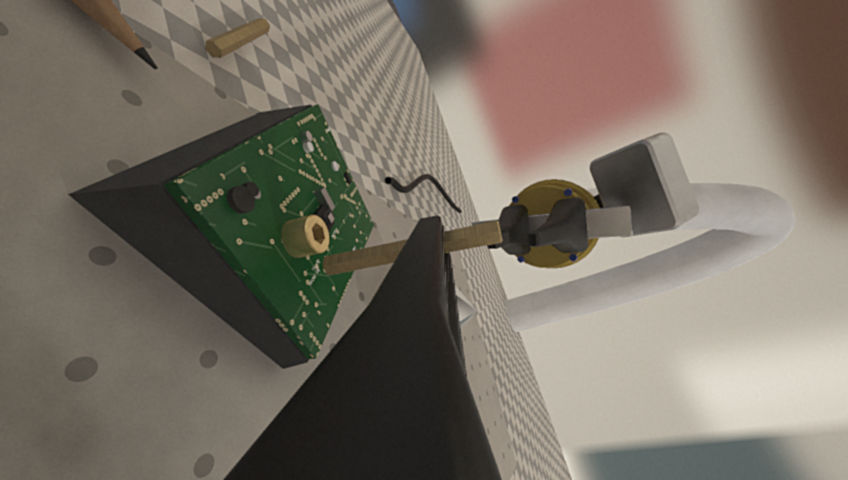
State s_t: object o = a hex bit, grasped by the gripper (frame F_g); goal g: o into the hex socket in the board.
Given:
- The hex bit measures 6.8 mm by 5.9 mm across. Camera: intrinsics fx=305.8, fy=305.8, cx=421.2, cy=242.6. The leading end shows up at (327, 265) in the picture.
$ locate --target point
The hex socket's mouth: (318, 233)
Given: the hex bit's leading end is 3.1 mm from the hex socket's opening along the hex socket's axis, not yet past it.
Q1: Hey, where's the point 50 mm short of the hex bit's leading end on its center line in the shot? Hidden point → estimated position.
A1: (488, 233)
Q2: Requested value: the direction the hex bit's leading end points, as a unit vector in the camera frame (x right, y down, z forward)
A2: [-0.95, 0.19, 0.25]
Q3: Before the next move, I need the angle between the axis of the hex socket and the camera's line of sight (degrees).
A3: 57°
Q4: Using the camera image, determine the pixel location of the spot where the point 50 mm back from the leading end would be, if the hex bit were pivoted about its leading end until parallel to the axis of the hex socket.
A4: (488, 233)
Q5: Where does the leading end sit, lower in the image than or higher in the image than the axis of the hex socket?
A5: Lower
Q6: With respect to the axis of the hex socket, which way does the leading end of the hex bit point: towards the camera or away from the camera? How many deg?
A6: 0°
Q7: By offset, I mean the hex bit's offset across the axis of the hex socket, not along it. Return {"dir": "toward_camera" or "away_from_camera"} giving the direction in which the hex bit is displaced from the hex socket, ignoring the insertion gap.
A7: {"dir": "toward_camera"}
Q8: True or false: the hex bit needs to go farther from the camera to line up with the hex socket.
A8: True
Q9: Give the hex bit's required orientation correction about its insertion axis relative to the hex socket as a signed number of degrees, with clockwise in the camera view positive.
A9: 23°
